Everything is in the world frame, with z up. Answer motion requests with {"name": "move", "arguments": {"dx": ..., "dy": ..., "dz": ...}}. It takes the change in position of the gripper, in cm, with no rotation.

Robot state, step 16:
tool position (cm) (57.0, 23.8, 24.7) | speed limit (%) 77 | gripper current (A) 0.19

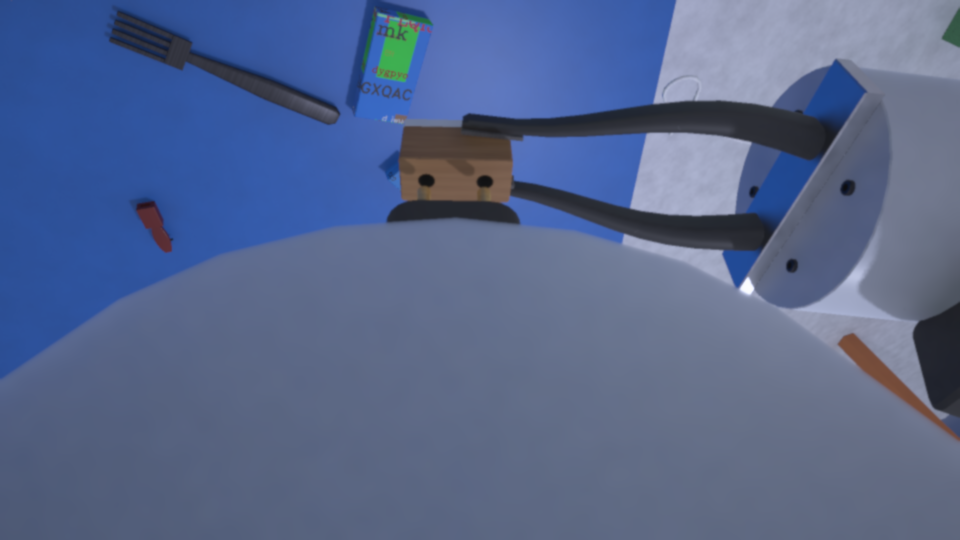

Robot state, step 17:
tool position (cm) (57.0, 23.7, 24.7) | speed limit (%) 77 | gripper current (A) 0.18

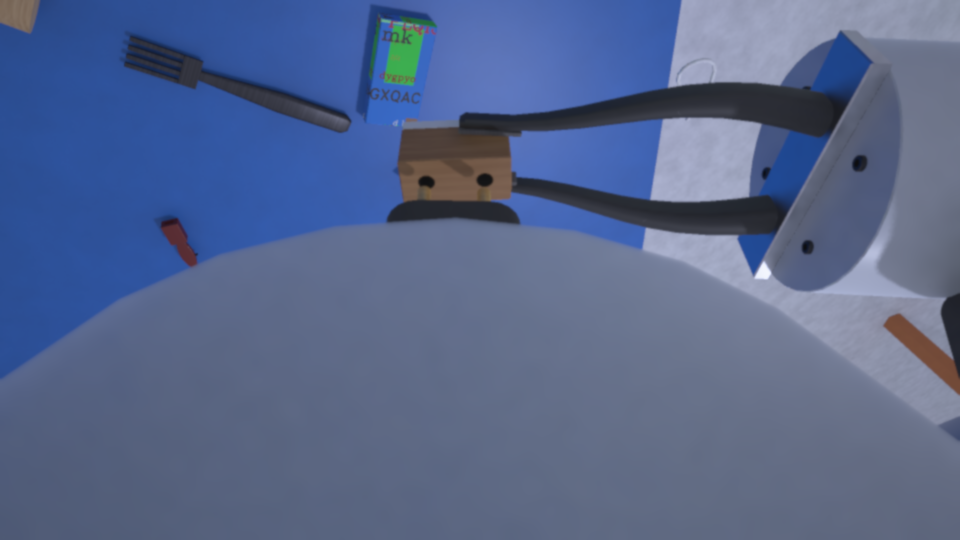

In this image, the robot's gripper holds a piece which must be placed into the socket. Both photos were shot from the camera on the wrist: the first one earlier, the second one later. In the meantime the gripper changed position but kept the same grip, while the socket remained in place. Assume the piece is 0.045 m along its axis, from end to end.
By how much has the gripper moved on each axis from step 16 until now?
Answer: (0.0, -0.1, 0.0)
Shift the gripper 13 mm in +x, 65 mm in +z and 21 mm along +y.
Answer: {"name": "move", "arguments": {"dx": 1.3, "dy": 2.1, "dz": 6.5}}
